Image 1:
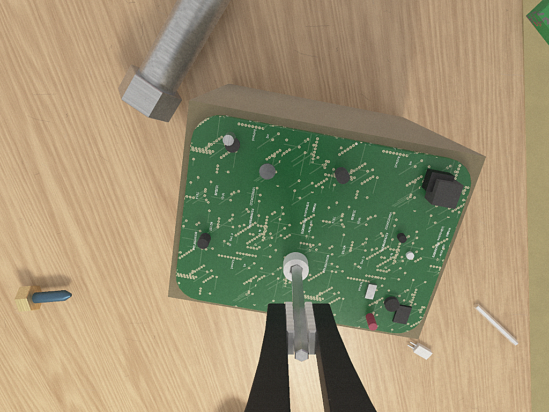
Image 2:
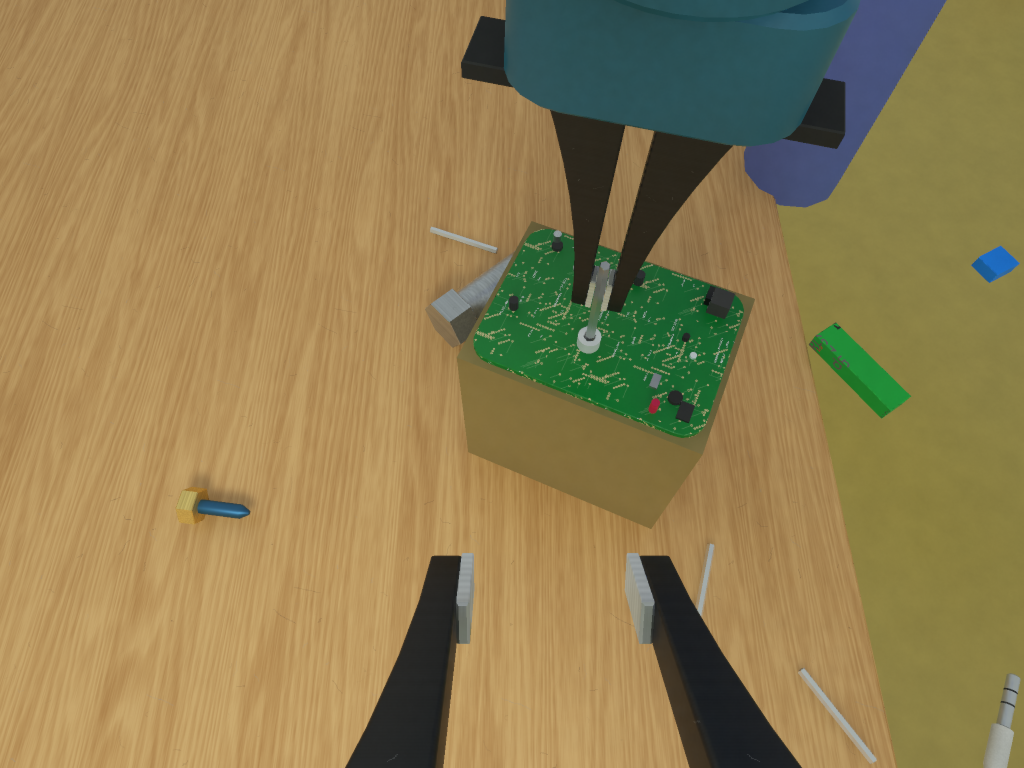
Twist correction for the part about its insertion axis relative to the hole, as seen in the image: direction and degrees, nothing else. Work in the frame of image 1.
clockwise 10°
